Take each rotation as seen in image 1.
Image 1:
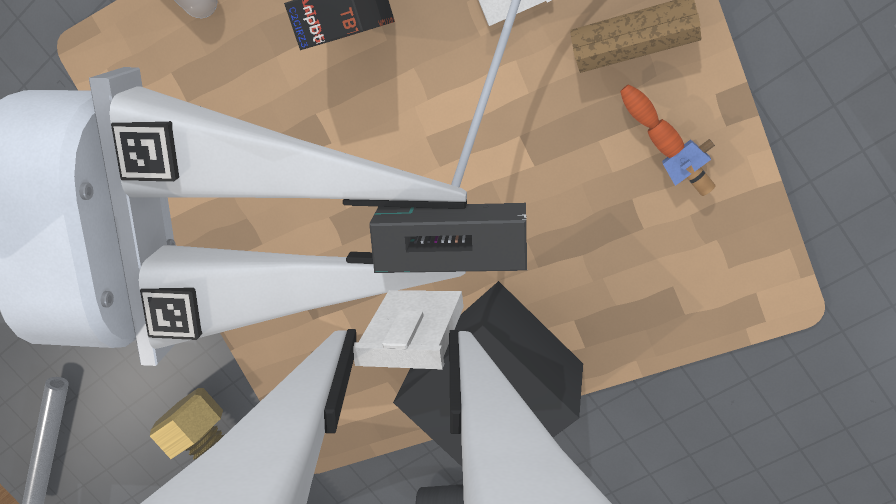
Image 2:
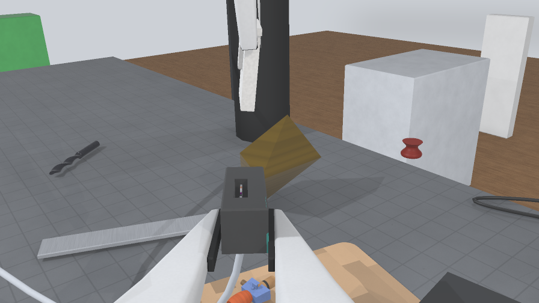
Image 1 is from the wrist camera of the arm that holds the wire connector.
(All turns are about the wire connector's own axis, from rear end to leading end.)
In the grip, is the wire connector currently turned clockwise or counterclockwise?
counterclockwise
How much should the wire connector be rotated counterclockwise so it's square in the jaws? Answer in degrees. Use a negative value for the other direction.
-7
